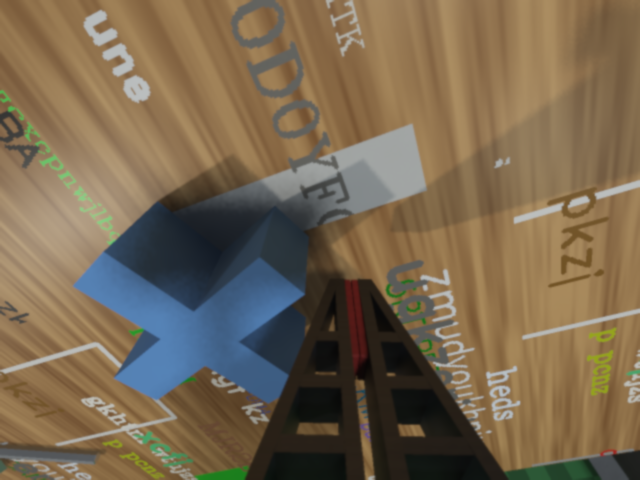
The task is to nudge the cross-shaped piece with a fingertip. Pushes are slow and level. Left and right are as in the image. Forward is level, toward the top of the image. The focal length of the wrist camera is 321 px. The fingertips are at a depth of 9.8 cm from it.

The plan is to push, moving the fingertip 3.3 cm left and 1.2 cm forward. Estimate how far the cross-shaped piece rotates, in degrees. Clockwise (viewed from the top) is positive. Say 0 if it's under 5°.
-31
